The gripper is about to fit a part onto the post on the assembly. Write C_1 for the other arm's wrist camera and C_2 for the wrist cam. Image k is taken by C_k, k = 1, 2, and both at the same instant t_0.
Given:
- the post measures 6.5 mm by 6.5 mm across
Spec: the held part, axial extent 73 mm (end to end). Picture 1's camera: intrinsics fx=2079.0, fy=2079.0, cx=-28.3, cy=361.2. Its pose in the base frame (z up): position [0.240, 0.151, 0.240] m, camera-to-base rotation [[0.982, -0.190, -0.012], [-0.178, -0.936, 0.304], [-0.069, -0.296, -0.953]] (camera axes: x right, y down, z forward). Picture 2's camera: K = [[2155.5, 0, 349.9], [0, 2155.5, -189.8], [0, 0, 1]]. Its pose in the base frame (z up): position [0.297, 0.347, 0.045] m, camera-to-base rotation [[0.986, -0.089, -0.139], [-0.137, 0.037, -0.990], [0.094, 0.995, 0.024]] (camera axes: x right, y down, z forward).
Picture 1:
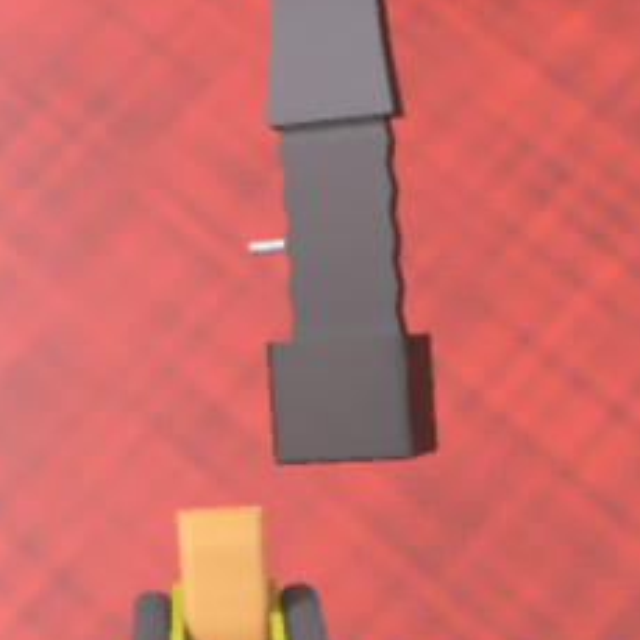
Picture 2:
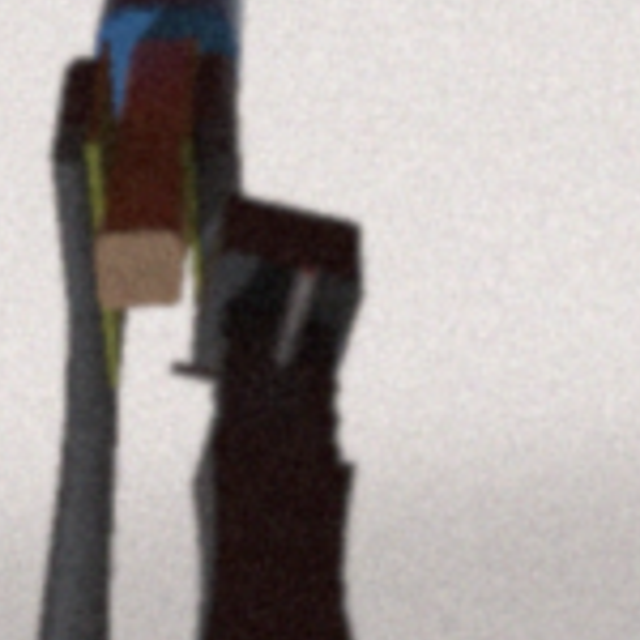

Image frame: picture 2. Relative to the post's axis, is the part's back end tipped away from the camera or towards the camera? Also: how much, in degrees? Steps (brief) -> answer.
Leading end at [277, 264]
30 mm back along its center line: [273, 511]
If it were straight, that would be at [273, 511]
The difference has a component of 0.0 px away from the camera
At about 13.65 px/mm, that's 0.0 / 13.65 = 0.0 mm
Its back end leans asin(0.0 / 30) = 0° that way
=> 0°
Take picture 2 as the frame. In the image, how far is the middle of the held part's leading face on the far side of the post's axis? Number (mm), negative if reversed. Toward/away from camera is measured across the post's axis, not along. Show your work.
Picture 2: leading end at [277, 264], post at [139, 271]
Picture 1: leading end at [357, 458], post at [219, 511]
Let g be the gap along the axis, d the offset away from picture 2's camera, and s the offset to the right in picture 2
s ≈ 10.5 mm
In picture 2 it looks -1.7 mm out along the axis: 0.51 g + 0.86 d - 0.05 s = -1.7
In picture 1 it looks 3.4 mm out along the axis: 1.0 g - 0.07 d - 0.01 s = 3.4
Solving: g = 3.3 mm, d = -3.3 mm
=> -3.3
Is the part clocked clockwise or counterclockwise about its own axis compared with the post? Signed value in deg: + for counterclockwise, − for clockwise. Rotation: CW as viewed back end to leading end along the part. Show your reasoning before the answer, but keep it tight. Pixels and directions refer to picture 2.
Across its leading end, its midline runs from [209, 248] to [345, 280]
Matched to the post, that would run from [207, 267] to [348, 261]
So it's rolled about 17° clockwise
=> -17
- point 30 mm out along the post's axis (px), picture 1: [194, 121]
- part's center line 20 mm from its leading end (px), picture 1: [340, 200]
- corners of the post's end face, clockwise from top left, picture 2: [94, 235], [179, 231], [184, 306], [99, 309]
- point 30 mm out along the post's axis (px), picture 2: [106, 512]
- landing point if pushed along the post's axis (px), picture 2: [278, 242]
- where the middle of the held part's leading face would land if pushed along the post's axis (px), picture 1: [360, 501]
